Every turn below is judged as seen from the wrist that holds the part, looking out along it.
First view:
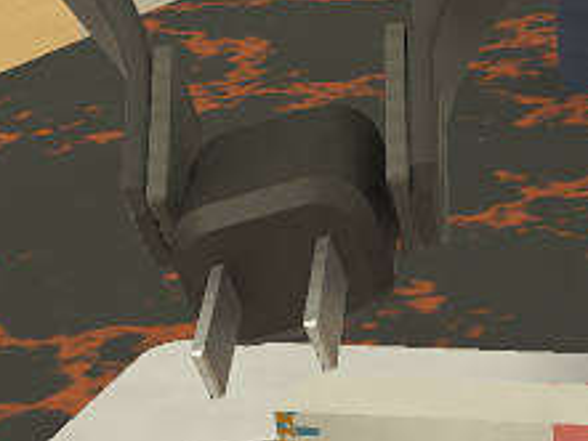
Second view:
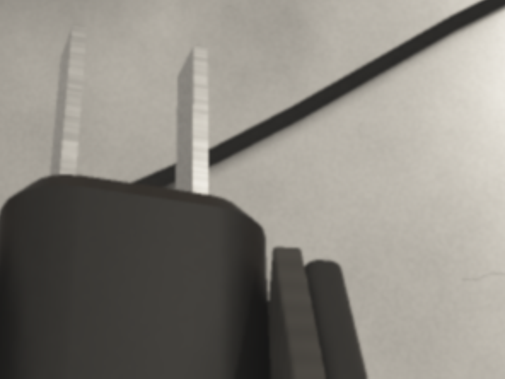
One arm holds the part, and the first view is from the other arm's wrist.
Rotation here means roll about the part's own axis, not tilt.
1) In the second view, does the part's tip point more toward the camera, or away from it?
away

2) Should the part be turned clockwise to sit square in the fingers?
no
